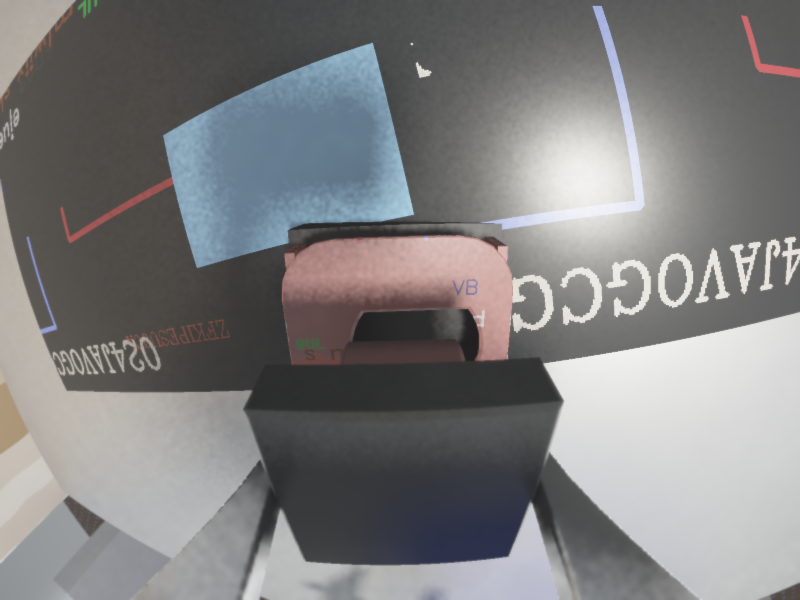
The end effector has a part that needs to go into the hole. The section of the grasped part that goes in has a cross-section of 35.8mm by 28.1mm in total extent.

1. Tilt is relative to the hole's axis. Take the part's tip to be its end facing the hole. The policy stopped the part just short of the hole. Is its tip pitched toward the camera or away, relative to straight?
Its tip is pitched toward the camera.
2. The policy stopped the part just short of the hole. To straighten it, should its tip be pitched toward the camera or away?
Its tip should be pitched away from the camera.
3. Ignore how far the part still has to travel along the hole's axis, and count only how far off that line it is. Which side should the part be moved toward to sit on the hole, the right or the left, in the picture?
right
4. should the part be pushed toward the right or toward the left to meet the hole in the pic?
toward the right
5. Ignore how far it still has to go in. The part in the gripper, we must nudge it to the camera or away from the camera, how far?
To the camera, 1.3 mm.
